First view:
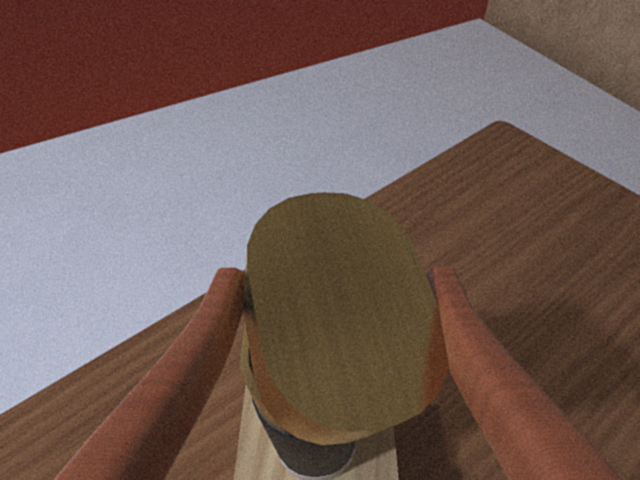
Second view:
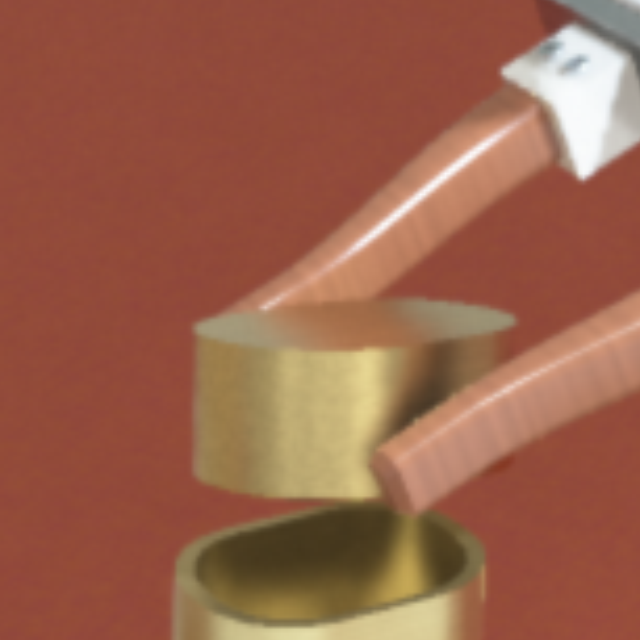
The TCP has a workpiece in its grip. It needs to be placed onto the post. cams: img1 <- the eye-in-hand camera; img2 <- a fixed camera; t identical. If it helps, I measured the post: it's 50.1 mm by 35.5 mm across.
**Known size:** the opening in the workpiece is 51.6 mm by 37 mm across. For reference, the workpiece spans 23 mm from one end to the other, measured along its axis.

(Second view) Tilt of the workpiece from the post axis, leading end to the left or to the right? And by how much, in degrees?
right, 1°
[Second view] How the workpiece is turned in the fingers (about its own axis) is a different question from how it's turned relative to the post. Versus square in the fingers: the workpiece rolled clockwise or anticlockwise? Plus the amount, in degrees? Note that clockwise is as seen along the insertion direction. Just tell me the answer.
anticlockwise, 15°
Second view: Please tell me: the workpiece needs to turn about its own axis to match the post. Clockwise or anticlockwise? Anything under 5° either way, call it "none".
clockwise
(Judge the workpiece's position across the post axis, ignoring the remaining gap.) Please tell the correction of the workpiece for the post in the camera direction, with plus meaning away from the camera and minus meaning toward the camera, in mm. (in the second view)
-9.6 mm
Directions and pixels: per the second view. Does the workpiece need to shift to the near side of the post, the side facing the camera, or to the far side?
near
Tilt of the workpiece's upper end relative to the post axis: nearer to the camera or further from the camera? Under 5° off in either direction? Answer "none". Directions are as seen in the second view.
further
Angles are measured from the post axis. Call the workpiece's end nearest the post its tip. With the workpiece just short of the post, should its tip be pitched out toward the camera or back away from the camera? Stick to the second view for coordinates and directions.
Back away from the camera
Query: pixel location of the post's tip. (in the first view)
(303, 325)
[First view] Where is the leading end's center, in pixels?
(324, 330)
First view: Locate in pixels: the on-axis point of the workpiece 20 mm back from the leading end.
(343, 299)
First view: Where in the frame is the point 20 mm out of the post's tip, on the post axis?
(298, 289)
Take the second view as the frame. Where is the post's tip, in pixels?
(331, 561)
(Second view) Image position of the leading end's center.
(354, 466)
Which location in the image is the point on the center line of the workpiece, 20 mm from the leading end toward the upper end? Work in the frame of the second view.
(356, 343)
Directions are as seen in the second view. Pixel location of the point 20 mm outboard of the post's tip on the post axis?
(335, 448)
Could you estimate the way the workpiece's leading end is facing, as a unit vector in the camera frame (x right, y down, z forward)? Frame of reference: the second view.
[-0.02, 0.99, 0.11]
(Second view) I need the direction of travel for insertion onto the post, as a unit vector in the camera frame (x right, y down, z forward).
[-0.07, 0.93, 0.36]
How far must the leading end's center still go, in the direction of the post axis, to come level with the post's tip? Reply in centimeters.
1.21 cm
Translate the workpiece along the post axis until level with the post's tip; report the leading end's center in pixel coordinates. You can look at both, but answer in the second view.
(351, 534)
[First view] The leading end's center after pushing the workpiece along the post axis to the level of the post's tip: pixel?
(325, 349)
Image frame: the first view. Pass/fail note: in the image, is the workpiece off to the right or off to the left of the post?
Off to the right
